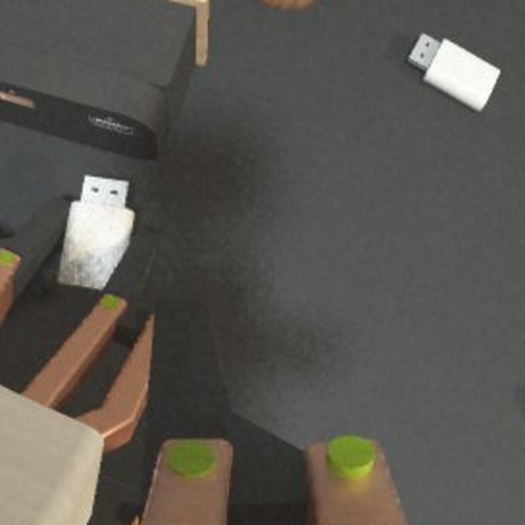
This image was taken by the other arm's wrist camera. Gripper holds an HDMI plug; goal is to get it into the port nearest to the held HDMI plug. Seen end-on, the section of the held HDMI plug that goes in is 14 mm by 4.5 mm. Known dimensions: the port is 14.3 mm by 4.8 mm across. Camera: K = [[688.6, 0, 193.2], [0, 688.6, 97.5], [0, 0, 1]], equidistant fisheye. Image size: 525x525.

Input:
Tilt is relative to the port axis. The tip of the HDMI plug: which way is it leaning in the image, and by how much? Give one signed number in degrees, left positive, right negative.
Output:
9.9°
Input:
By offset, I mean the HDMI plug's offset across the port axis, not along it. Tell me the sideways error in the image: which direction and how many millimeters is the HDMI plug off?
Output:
Right, 5.0 mm
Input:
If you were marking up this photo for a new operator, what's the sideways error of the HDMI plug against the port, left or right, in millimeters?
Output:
Right, 5.0 mm
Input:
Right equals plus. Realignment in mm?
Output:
-5.0 mm
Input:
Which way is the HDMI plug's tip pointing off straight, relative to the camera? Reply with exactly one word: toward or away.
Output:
toward
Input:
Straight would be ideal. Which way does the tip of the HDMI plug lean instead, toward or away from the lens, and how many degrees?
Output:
Toward the lens, 5.7°
